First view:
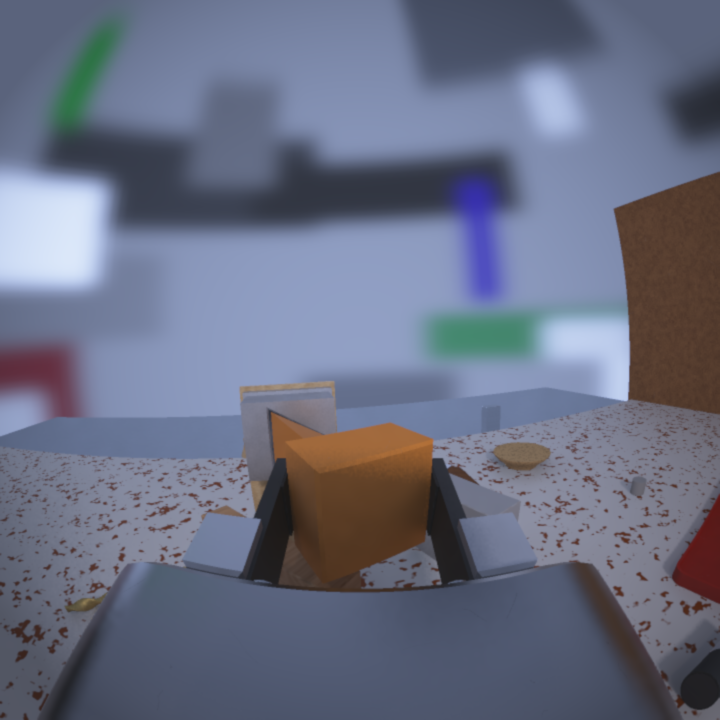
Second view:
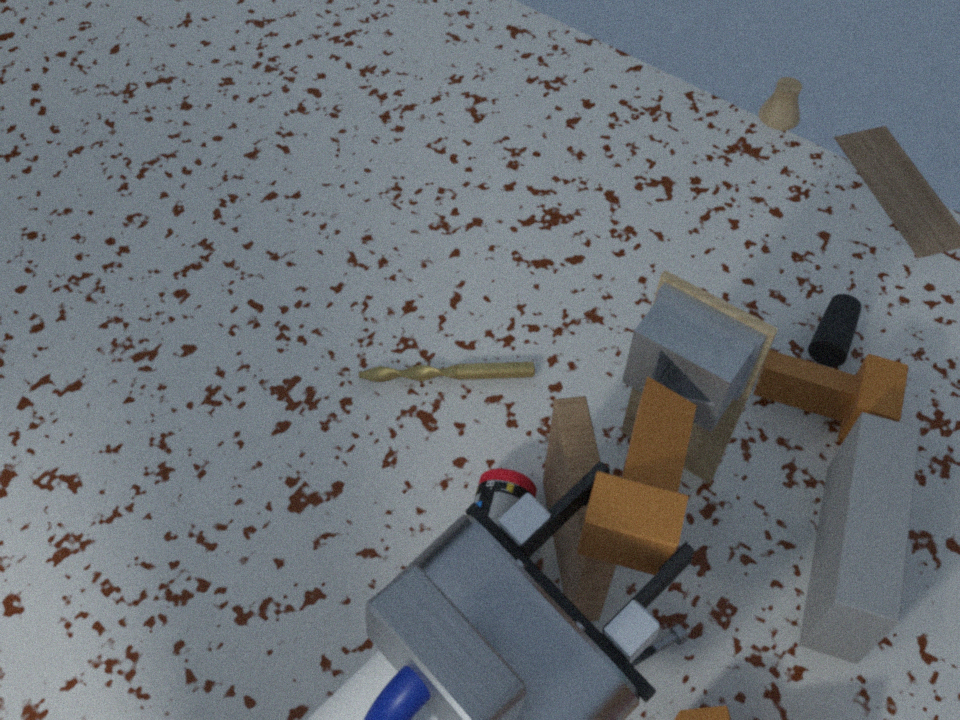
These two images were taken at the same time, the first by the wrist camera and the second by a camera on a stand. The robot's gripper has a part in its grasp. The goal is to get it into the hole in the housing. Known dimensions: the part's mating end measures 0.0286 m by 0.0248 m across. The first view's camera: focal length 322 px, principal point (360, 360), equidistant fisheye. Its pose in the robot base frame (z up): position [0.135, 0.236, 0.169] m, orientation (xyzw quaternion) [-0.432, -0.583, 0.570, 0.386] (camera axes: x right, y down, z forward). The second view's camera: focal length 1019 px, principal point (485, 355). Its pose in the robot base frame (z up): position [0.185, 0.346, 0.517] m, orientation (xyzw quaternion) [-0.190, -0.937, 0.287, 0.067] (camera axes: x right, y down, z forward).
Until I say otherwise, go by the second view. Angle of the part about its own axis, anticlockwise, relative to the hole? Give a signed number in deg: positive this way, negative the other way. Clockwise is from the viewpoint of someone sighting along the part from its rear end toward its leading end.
-1.0

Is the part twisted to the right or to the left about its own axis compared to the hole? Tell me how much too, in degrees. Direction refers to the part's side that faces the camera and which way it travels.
right, 1.0 deg

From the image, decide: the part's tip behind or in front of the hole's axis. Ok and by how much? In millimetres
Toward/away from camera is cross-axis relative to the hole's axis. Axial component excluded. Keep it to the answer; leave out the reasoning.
in front, 5 mm

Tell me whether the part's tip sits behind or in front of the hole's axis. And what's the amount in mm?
in front, 5 mm

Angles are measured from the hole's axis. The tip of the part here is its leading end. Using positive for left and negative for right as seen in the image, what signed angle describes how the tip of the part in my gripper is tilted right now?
19.0°

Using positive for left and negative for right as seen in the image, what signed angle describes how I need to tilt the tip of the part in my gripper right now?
-19.0°

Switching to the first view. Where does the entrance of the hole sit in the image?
(290, 441)

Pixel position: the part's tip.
(289, 438)

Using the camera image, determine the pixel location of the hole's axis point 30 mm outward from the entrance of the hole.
(291, 460)

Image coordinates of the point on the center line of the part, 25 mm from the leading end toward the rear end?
(309, 456)

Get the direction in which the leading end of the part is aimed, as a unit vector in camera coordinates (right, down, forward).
[-0.52, -0.08, 0.85]

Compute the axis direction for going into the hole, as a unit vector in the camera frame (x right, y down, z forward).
[-0.22, -0.04, 0.97]

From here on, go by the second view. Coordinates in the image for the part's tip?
(660, 396)

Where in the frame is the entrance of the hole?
(673, 382)

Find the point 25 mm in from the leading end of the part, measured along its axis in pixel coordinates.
(649, 443)

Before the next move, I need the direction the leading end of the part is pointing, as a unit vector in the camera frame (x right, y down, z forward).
[0.28, -0.82, 0.50]

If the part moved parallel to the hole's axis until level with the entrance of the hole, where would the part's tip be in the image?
(675, 376)

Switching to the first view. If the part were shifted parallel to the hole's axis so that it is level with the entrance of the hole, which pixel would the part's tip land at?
(289, 431)

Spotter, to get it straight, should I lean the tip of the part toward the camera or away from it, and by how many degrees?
Away from the camera, 2.4°
